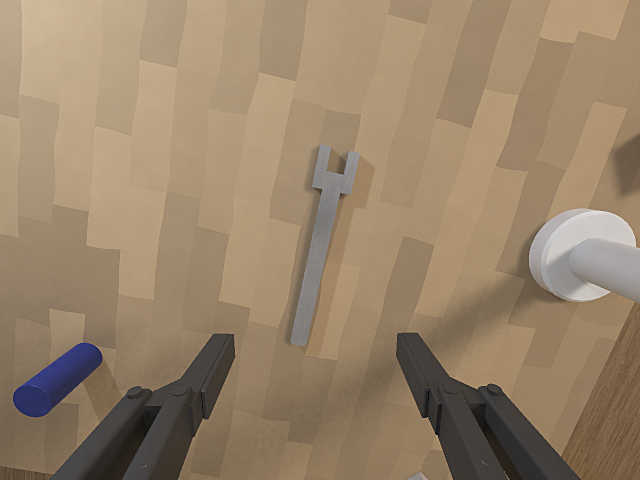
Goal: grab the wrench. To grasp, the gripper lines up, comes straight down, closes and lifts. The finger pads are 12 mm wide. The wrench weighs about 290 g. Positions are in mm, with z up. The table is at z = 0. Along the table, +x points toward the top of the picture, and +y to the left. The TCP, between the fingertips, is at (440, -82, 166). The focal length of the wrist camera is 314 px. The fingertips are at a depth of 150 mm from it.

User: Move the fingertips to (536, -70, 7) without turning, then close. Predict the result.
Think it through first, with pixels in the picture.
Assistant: Open fingertips: (259, 151) and (344, 152)
Their height above the table: 7 mm
Way in: a finger hits the wrench at (347, 158).
Answer: A finger hits the wrench on the way in.

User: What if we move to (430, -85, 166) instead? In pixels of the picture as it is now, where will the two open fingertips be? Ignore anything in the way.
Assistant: (241, 363) and (400, 362)

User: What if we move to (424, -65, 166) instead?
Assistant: (201, 375) and (359, 374)

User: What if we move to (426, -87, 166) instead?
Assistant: (247, 370) and (405, 369)

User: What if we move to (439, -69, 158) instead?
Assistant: (212, 338) and (366, 337)

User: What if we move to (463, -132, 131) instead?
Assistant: (335, 275) and (470, 274)

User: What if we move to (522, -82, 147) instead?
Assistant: (234, 168) and (395, 168)

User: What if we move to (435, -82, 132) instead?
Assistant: (250, 320) and (381, 320)

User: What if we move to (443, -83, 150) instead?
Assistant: (243, 322) and (390, 322)
